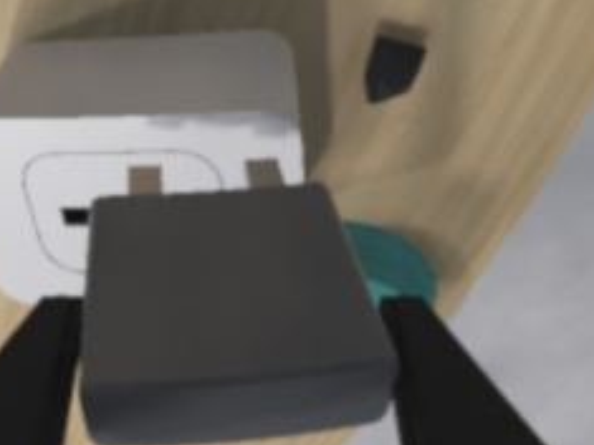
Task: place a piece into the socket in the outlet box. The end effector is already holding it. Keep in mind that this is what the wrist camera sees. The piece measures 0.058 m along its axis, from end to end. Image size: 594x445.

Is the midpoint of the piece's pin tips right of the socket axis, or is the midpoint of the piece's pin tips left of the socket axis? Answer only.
Right
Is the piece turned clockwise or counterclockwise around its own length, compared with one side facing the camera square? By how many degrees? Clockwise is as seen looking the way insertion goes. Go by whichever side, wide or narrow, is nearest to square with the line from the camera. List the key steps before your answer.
Across its tip, its midline runs from [128, 173] to [276, 164]
Square to the camera, that would run from [129, 179] to [276, 158]
So it's rolled about 6° clockwise
Final answer: Clockwise, 6°
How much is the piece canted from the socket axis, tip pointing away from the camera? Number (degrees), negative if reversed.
3
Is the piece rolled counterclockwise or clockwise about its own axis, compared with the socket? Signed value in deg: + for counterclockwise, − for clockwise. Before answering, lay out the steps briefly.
Across its tip, its midline runs from [128, 173] to [276, 164]
Matched to the socket, that would run from [129, 178] to [276, 159]
So it's rolled about 5° clockwise
Final answer: -5
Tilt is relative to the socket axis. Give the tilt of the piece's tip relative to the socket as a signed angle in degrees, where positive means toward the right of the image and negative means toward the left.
-9°
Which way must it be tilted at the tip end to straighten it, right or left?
right
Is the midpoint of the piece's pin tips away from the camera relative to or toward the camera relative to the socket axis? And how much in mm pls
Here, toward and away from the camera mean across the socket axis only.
Toward, 23.8 mm
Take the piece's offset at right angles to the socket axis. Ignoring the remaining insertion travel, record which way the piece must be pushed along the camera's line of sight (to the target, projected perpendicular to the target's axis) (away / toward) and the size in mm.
Away, 23.8 mm
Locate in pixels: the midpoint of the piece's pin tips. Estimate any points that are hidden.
[202, 169]
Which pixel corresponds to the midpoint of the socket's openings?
[126, 217]
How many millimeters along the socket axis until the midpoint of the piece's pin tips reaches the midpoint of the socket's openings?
9.5 mm
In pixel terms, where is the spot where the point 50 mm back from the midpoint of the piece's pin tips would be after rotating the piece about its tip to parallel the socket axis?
[177, 375]
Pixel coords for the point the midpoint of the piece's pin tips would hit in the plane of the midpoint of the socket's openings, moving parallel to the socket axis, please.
[206, 142]
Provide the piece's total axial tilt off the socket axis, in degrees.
9°
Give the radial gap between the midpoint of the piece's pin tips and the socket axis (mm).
27.3 mm
